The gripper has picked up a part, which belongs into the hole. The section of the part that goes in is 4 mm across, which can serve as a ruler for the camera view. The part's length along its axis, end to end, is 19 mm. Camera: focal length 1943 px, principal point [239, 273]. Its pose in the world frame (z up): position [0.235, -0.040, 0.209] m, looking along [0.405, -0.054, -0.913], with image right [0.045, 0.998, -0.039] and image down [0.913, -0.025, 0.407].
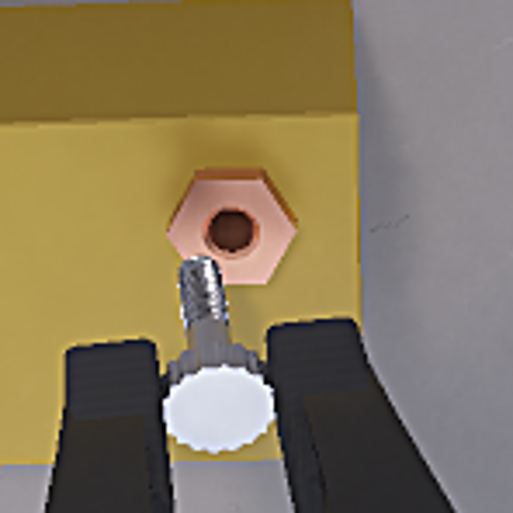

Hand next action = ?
Swing the part's rear end 10° left and 13° towards the camera, pivoting on its tip. Shift the part 2.5 mm right and 1.5 mm towards the camera. Then push it straight in.
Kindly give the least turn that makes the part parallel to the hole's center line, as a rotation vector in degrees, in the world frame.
[8, -15, 0]
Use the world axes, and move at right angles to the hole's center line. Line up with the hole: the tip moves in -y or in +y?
+y
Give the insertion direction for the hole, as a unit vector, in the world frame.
[0.00, 0.00, -1.00]
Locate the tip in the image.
[199, 271]
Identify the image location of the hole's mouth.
[231, 233]
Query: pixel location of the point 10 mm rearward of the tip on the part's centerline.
[209, 342]
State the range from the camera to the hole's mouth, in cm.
18.1 cm
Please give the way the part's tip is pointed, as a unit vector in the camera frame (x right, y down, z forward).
[-0.10, -0.62, 0.78]
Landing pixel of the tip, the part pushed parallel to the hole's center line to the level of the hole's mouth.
[203, 243]
